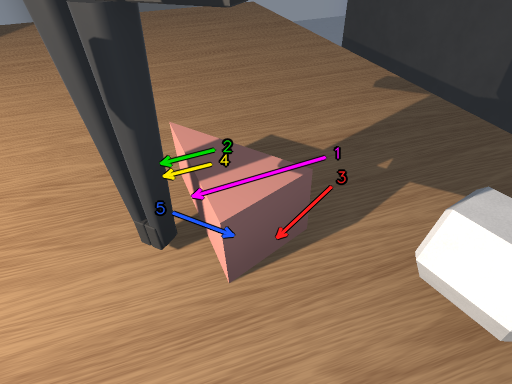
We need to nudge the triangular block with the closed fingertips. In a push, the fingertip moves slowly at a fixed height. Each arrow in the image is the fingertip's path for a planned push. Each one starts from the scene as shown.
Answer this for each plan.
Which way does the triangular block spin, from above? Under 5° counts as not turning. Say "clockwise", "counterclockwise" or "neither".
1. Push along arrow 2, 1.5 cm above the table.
counterclockwise
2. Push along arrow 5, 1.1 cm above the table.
counterclockwise
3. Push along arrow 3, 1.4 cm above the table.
clockwise
